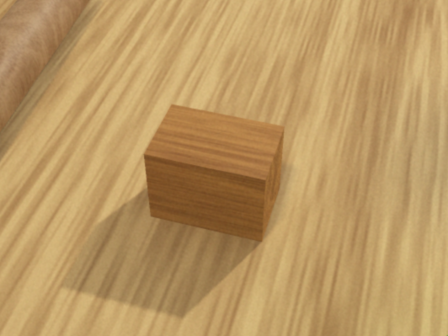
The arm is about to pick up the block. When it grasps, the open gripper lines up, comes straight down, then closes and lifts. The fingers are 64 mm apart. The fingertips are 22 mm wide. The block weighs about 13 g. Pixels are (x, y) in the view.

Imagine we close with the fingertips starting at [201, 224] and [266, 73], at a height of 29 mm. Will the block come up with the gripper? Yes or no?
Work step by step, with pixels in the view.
Way in: clear.
Between the pads: nothing. They close 2 mm short of it.
Answer: No
